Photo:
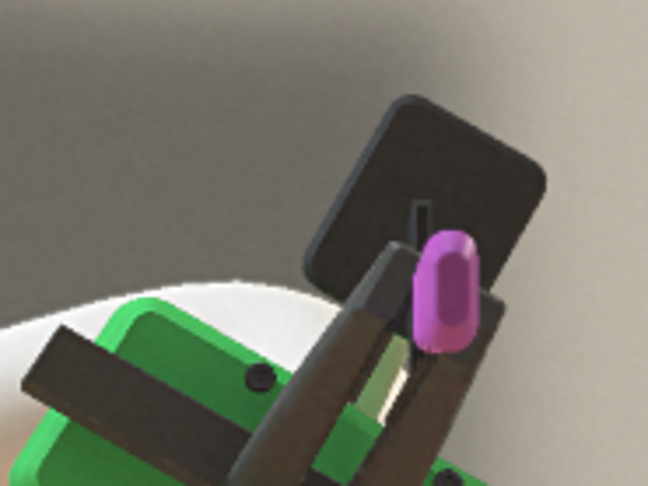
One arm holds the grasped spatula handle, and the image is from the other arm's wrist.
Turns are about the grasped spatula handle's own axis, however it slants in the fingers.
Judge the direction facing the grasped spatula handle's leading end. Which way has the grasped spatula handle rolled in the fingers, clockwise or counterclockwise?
Counterclockwise
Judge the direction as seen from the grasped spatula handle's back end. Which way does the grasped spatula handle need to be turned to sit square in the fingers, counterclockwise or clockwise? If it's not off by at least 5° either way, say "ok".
Counterclockwise
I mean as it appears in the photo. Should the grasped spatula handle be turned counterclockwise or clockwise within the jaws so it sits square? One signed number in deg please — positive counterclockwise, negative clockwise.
-30
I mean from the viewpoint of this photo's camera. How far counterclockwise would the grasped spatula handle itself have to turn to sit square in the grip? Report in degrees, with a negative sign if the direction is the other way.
-30
